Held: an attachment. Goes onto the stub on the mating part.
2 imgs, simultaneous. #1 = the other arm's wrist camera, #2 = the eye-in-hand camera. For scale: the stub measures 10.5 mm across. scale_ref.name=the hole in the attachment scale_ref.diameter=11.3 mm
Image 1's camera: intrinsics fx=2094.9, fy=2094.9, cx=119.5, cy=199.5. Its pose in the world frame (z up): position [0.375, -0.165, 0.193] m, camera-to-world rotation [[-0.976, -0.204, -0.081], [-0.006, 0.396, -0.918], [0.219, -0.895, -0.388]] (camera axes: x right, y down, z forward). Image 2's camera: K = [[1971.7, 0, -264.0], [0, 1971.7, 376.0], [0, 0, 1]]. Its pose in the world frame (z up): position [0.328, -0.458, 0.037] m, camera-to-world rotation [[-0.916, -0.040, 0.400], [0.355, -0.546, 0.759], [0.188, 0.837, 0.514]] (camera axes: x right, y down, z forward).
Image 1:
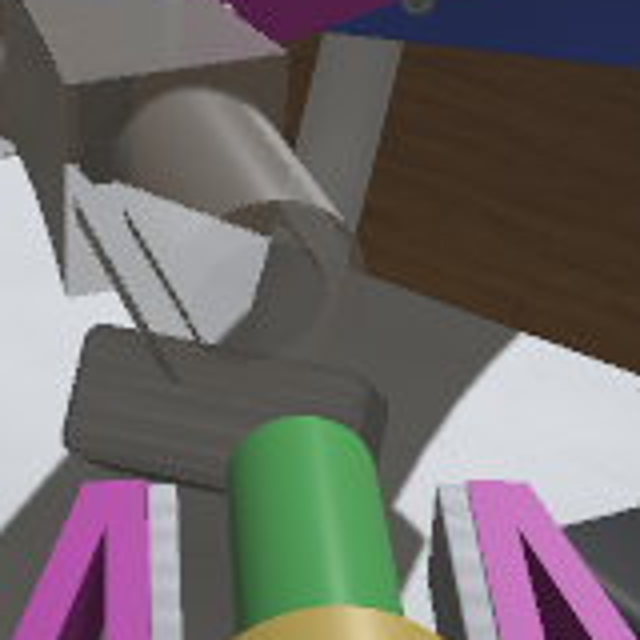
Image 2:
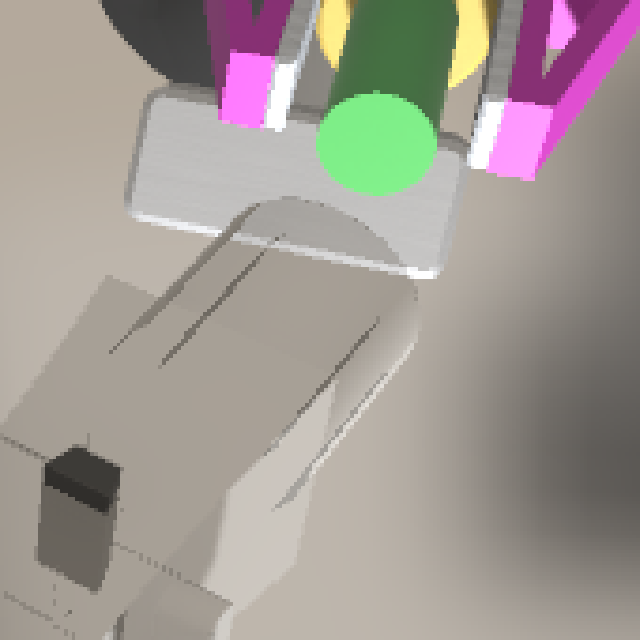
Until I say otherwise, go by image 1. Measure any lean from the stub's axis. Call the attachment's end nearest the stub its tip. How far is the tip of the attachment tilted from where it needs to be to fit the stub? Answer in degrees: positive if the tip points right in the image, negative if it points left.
+17°
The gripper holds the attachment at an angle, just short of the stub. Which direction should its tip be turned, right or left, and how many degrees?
Left, 17 degrees
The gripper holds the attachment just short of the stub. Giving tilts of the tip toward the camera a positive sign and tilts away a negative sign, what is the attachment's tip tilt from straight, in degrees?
-11°
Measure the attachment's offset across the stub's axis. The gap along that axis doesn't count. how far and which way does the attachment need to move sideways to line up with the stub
1.4 mm right
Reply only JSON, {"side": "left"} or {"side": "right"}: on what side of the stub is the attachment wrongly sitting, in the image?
{"side": "left"}
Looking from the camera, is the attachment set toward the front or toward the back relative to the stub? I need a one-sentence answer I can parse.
It is set toward the front.
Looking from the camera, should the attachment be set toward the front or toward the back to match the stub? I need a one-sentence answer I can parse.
It should be set toward the back.
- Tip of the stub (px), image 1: (300, 482)
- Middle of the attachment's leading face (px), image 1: (258, 303)
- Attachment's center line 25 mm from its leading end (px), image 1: (154, 145)
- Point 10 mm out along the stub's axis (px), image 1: (290, 410)
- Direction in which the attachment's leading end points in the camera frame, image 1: [0.31, 0.51, -0.80]
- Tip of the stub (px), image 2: (375, 144)
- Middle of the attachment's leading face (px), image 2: (317, 289)
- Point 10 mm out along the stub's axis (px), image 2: (363, 198)
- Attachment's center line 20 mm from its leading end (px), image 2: (198, 426)
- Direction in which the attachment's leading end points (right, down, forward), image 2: [0.63, -0.56, 0.54]
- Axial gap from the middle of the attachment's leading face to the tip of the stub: 20.8 mm
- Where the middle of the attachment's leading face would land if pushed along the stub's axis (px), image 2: (347, 172)
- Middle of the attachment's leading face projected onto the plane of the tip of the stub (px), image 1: (274, 440)
